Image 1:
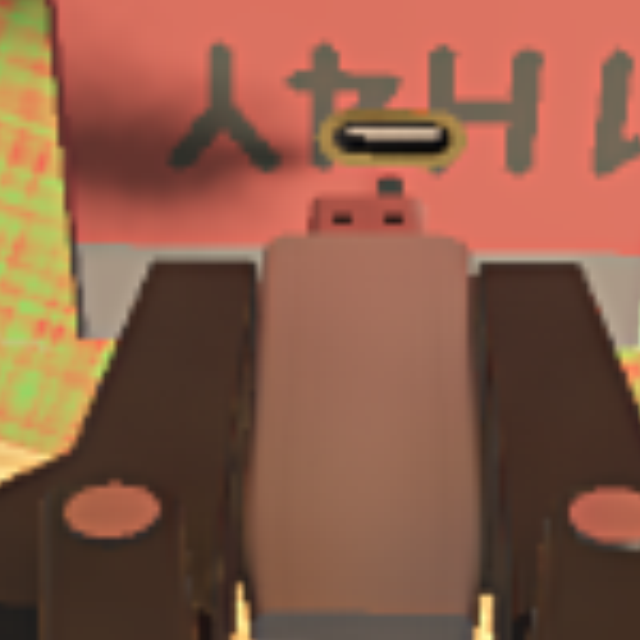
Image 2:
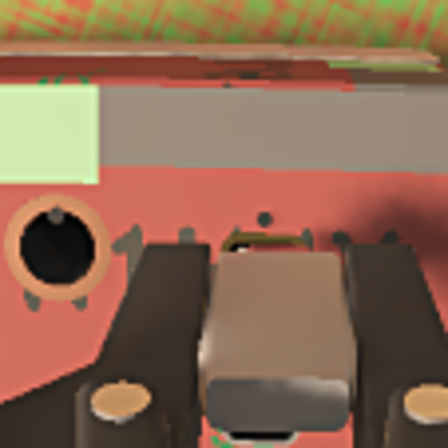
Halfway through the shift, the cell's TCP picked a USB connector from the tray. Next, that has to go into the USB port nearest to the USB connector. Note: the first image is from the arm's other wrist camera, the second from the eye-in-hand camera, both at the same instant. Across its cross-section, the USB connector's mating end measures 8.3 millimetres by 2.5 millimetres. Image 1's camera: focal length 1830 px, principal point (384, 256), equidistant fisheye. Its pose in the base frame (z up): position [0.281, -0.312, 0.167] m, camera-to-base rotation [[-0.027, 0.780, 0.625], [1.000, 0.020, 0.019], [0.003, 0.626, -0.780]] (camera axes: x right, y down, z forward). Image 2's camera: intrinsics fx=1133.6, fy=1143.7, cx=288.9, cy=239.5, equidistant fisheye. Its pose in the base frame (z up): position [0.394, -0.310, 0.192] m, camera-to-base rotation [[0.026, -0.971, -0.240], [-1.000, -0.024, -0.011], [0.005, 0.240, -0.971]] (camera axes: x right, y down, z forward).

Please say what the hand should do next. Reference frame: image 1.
Swing the USB connector's rear end 3 deg further from the camera, pivoting on its tip. Move the USB connector 1.8 mm to the right and 1.4 mm nearer to the camera. Then push it straight in.
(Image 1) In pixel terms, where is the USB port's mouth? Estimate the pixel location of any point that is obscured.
(392, 138)
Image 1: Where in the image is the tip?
(367, 207)
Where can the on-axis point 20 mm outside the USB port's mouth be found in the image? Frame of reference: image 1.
(394, 314)
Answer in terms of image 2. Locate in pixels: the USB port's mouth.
(264, 253)
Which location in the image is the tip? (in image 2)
(278, 255)
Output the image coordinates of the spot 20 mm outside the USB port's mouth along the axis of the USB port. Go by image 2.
(260, 300)
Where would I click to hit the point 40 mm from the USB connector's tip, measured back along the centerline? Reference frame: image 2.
(277, 398)
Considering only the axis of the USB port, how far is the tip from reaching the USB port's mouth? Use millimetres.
6.6 mm
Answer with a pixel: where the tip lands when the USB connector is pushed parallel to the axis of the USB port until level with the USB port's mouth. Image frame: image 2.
(278, 242)
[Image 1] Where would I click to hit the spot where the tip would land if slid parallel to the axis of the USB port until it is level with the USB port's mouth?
(367, 154)
